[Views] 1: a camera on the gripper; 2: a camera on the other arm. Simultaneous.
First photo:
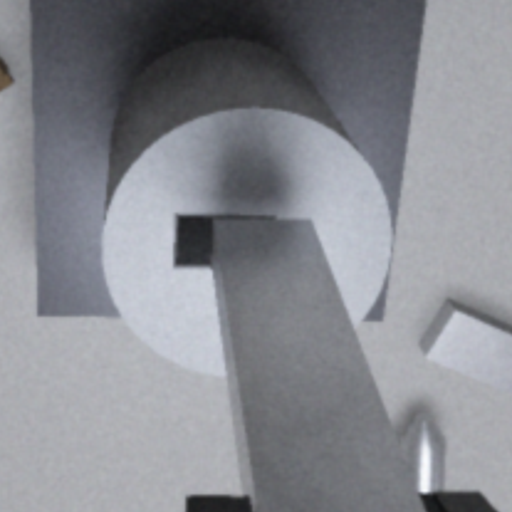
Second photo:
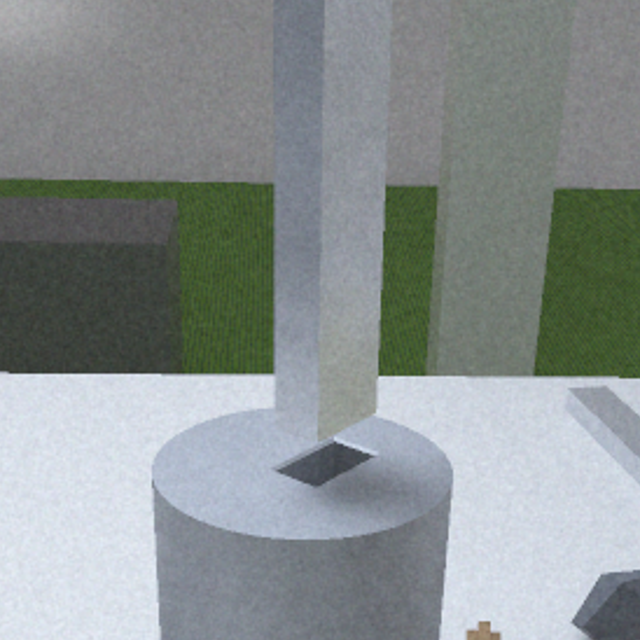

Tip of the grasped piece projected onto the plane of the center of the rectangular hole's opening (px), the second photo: (325, 477)
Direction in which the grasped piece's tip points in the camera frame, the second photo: [-0.02, 0.89, 0.46]
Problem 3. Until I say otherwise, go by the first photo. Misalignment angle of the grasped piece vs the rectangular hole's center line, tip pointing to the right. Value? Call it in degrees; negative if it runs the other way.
1
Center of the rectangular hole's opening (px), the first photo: (224, 242)
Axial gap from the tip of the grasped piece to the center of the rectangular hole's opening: 11 mm
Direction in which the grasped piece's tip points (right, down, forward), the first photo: [-0.01, -0.44, 0.90]
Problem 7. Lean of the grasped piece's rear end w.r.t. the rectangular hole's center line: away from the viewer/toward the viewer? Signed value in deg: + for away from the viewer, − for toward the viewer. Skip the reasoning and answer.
1
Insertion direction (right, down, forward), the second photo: [-0.03, 0.88, 0.48]
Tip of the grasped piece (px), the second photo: (326, 421)
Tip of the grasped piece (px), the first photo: (261, 243)
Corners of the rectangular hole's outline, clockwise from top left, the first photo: (178, 216), (273, 218), (269, 267), (176, 265)
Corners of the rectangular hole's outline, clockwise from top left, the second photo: (273, 469), (334, 438), (375, 453), (315, 485)
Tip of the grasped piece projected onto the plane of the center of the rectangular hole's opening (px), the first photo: (254, 221)
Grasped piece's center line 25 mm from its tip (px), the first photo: (276, 303)
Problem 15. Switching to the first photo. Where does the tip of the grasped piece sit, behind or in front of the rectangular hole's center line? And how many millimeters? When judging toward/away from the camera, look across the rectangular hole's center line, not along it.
In front, 3 mm
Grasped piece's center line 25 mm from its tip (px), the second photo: (329, 286)
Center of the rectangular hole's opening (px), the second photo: (325, 461)
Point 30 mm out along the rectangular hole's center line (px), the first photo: (238, 307)
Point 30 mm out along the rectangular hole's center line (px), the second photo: (329, 310)
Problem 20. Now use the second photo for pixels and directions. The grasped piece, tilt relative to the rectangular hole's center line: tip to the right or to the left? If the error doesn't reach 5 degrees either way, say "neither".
neither
